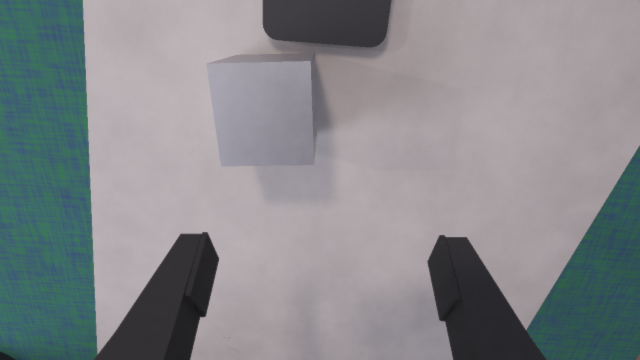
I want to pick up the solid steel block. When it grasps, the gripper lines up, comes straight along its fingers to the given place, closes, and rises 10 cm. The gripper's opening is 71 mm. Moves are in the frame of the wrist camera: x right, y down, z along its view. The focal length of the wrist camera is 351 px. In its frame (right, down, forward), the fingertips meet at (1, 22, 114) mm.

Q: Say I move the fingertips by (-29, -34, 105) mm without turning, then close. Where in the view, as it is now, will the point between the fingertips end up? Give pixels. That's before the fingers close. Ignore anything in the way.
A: (274, 161)

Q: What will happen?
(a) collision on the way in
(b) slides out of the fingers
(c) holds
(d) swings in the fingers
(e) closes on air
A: e
